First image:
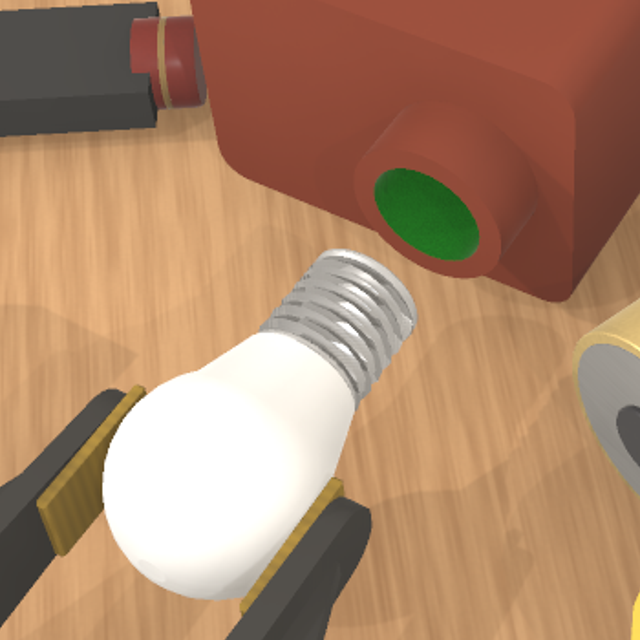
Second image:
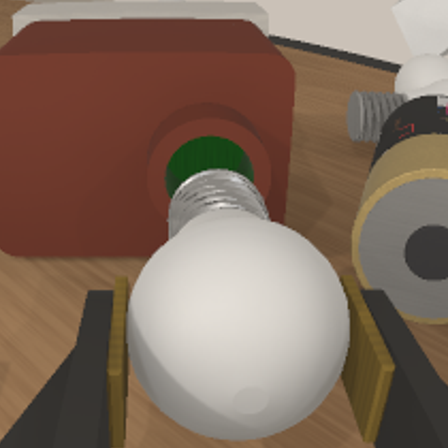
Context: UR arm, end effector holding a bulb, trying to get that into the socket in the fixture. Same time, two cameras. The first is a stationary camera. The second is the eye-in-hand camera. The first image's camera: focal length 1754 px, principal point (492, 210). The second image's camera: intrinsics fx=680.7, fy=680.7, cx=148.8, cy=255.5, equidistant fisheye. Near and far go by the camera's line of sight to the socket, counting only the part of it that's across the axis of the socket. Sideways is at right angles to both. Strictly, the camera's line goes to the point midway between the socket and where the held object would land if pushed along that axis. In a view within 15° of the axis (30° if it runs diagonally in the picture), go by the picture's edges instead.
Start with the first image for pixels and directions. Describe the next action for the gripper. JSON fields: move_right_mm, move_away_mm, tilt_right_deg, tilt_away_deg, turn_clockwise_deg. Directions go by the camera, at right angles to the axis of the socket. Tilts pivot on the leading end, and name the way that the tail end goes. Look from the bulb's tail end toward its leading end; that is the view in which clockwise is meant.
{"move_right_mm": 0.0, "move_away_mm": 0.0, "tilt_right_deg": 0, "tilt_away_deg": 0, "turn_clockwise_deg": 0}

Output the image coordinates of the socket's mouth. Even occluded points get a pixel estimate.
(426, 215)

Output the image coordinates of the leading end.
(367, 290)

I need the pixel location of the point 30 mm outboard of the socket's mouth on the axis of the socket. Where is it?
(311, 364)

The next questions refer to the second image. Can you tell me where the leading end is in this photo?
(216, 212)

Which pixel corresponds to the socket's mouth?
(209, 178)

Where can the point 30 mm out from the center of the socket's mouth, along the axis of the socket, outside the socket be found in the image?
(223, 250)

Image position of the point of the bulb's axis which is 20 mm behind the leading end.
(227, 269)

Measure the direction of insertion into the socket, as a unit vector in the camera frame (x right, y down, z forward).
[0.01, -0.47, 0.88]

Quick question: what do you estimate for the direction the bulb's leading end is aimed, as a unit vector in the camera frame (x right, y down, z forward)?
[0.01, -0.48, 0.88]

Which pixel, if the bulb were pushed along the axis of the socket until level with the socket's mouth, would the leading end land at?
(209, 178)

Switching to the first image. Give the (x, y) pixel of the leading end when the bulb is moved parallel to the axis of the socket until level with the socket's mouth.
(426, 215)
